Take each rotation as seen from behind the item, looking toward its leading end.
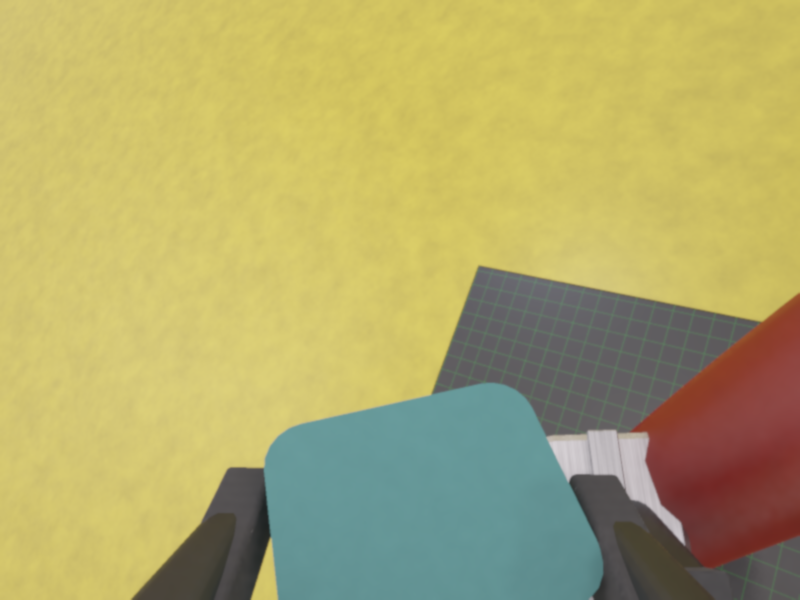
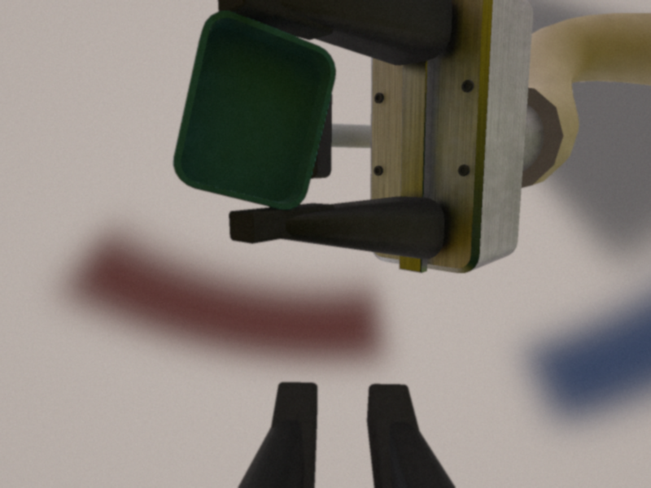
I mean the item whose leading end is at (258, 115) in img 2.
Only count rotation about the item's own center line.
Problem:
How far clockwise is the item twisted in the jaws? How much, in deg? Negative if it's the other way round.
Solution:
-15.7
